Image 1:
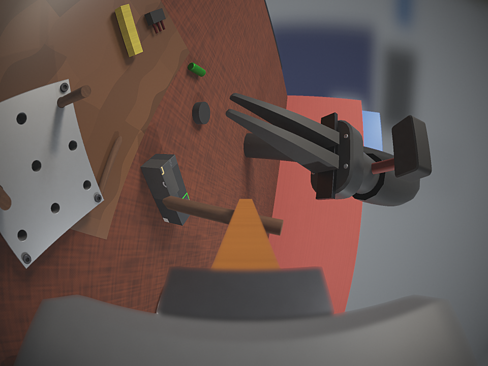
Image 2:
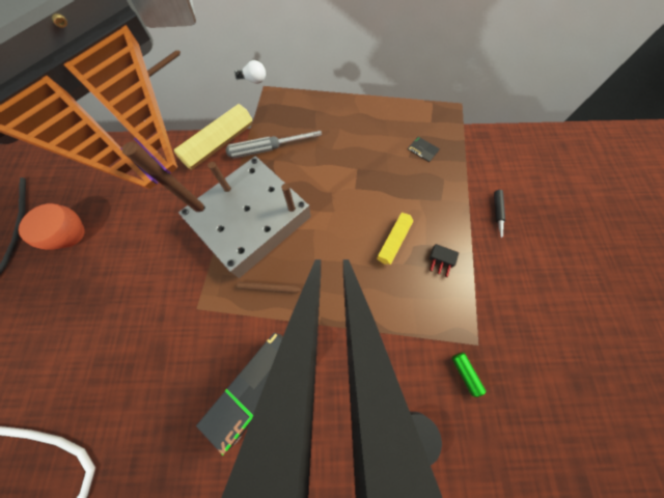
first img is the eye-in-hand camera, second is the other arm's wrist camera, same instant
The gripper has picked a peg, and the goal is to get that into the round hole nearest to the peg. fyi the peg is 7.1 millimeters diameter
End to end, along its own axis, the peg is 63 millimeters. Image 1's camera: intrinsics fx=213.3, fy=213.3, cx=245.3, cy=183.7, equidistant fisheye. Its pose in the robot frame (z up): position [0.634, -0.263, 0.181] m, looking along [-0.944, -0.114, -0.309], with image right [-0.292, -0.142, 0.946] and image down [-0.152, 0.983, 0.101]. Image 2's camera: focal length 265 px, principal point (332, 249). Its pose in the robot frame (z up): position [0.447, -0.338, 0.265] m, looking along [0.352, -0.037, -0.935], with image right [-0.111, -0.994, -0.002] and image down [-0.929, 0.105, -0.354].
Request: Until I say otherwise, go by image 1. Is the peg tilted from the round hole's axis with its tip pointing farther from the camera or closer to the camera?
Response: closer

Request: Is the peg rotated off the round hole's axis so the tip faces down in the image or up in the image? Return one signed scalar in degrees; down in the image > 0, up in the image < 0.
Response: -3.1

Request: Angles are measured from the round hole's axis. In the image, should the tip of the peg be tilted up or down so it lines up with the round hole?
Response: down
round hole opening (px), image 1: (87, 185)
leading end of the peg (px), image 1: (163, 200)
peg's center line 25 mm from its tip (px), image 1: (204, 210)
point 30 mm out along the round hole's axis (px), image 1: (107, 189)
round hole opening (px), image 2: (240, 250)
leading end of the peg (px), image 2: (202, 210)
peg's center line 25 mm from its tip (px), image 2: (179, 191)
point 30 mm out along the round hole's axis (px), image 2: (229, 238)
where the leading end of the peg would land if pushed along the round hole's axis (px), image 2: (241, 251)
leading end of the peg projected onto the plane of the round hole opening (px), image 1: (88, 184)

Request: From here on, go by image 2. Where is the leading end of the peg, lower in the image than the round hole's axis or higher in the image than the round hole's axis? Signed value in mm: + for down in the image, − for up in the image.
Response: 1.2
